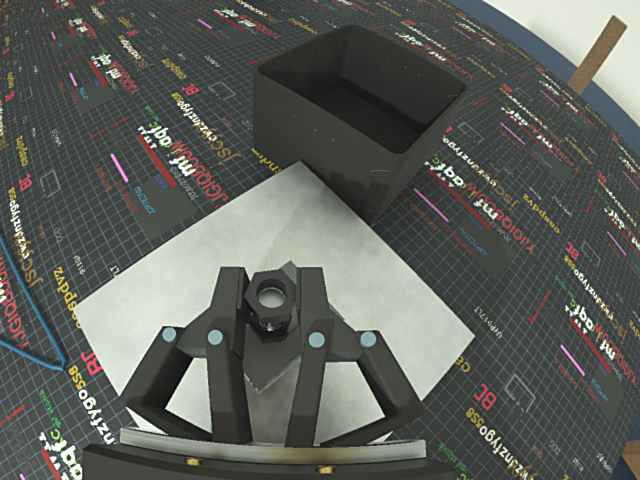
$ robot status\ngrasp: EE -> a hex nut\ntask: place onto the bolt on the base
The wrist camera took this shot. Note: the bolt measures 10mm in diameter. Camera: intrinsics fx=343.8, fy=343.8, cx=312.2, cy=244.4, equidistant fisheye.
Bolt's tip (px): (271, 301)
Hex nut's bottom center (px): (271, 301)
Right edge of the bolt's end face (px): (285, 302)
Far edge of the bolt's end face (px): (272, 288)
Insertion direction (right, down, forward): [-0.13, 0.47, 0.87]
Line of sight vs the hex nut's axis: 19 degrees
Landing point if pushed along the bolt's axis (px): (271, 301)

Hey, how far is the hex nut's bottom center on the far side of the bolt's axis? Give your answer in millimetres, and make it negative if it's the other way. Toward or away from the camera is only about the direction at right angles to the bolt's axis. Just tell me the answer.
0.0
